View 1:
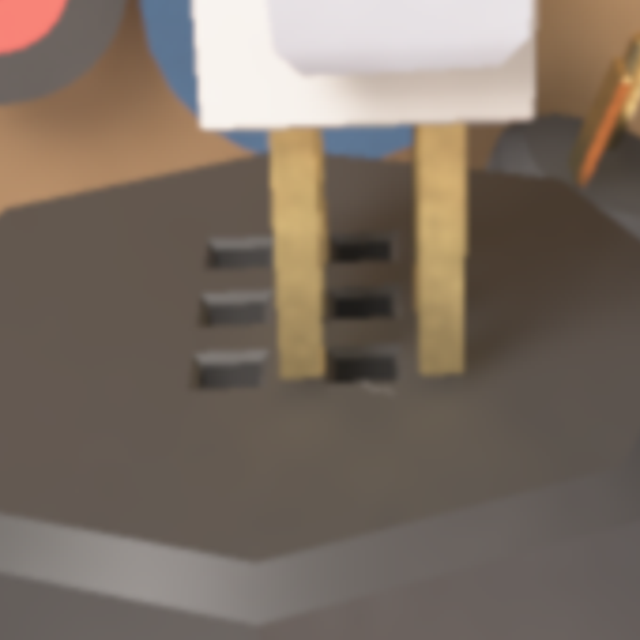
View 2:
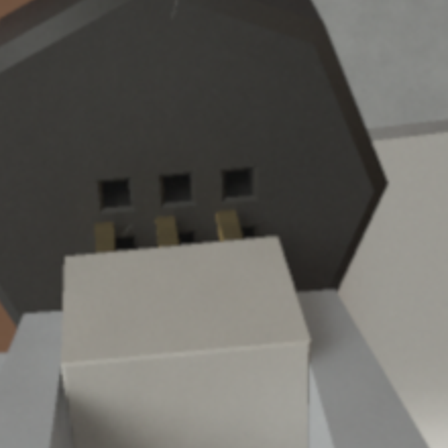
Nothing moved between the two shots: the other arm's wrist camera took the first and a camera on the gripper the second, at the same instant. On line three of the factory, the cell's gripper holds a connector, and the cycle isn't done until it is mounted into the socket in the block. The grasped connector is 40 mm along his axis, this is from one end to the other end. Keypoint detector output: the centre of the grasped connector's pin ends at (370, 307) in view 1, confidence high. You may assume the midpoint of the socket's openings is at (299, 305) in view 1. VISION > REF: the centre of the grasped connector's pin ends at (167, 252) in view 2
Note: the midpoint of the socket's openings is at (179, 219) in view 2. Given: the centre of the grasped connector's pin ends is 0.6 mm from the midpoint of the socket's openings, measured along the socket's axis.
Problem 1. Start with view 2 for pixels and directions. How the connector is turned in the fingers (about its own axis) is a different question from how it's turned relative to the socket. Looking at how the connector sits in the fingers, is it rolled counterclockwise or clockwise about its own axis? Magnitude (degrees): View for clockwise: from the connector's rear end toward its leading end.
0°

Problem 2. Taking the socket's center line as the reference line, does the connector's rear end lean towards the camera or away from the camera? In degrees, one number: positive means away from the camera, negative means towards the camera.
1

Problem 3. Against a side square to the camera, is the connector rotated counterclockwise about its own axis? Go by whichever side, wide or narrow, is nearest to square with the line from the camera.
No

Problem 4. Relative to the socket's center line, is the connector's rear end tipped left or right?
Right

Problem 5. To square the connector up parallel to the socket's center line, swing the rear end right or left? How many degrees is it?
Left, 2°

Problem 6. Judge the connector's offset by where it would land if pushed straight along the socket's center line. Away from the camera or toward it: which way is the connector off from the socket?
away
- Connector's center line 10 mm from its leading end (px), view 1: (367, 148)
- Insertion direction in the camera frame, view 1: [0.07, 0.80, 0.59]
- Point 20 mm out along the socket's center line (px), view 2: (185, 287)
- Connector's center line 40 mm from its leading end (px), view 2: (189, 421)
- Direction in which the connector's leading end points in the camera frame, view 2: [-0.02, -0.60, 0.80]
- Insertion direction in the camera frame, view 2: [0.01, -0.58, 0.81]
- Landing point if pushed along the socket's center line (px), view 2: (167, 251)
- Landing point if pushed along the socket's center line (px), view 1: (370, 316)

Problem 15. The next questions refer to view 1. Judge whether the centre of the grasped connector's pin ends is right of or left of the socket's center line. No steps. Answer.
Right

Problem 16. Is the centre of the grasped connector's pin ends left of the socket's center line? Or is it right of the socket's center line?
Right
